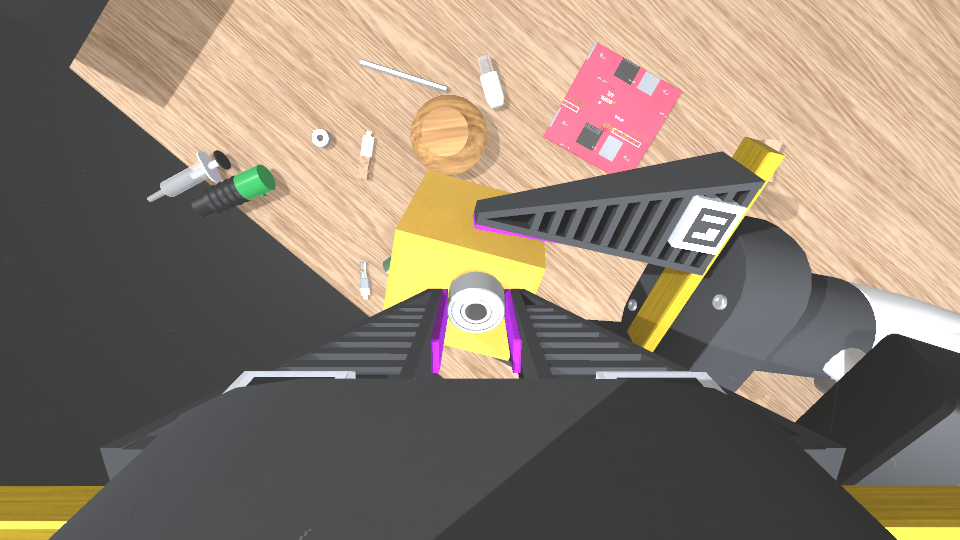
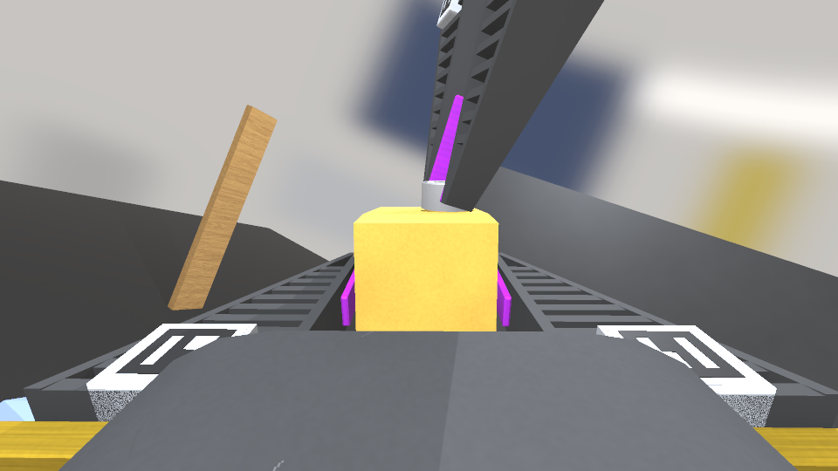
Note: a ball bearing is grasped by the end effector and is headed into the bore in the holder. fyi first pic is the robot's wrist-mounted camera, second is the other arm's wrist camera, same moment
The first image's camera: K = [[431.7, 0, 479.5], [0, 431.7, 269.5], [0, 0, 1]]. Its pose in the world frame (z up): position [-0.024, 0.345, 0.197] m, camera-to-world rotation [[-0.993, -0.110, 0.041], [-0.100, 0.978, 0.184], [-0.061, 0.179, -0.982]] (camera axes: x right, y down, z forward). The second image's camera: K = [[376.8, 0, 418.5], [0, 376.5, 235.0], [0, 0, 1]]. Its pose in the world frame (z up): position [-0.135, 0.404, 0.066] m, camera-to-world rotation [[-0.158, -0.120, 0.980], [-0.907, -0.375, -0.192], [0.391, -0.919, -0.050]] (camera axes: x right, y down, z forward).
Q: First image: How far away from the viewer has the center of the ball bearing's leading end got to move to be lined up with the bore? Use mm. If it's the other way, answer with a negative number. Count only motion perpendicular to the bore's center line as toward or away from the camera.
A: 0.0
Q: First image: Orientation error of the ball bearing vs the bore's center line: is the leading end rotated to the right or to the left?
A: left
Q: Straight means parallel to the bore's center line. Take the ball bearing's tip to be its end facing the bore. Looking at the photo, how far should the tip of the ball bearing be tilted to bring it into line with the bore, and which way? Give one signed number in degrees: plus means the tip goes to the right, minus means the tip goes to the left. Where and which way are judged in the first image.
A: 5°
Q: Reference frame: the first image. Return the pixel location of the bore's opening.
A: (476, 293)
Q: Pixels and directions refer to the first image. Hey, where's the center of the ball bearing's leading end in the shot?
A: (476, 294)
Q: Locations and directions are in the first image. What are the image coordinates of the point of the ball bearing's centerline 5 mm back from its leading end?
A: (476, 305)
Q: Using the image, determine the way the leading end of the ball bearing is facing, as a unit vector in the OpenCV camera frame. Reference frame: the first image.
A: [0.01, -0.56, 0.83]
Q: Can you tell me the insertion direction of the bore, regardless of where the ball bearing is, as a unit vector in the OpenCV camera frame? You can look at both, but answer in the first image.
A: [0.10, -0.55, 0.83]
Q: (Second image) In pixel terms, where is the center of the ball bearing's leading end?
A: (447, 208)
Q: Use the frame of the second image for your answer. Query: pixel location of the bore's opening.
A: (447, 210)
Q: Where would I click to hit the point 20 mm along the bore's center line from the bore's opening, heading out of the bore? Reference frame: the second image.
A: (447, 146)
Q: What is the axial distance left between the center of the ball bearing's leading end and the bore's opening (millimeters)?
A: 0.8 mm
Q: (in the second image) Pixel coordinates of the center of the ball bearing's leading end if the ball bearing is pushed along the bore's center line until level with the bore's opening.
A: (447, 210)
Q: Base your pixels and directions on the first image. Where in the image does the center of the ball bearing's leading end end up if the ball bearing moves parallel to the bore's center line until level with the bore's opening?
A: (476, 292)
